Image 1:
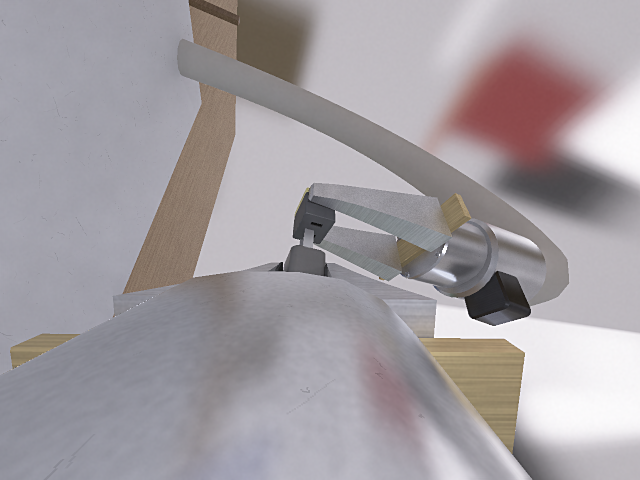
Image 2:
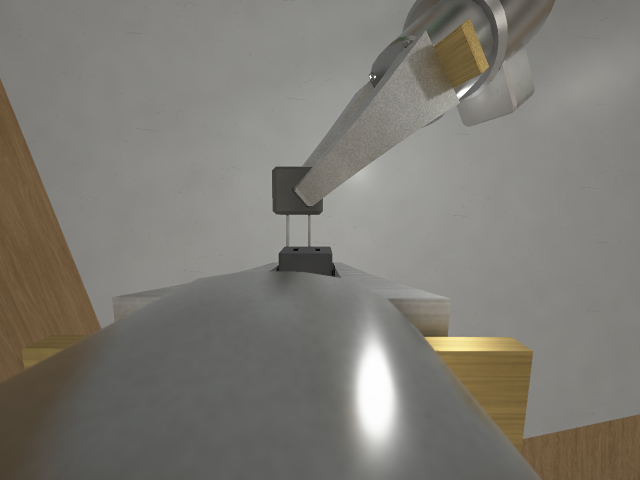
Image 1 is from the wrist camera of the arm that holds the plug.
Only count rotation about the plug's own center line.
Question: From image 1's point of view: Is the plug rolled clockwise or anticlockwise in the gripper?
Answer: clockwise
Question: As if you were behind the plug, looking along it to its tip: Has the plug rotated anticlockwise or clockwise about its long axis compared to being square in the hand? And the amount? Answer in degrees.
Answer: clockwise, 18 degrees
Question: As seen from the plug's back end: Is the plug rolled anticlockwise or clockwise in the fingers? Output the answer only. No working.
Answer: clockwise
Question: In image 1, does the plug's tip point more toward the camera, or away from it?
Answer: away
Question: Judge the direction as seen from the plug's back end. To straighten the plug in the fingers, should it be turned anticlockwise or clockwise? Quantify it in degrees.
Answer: anticlockwise, 18 degrees
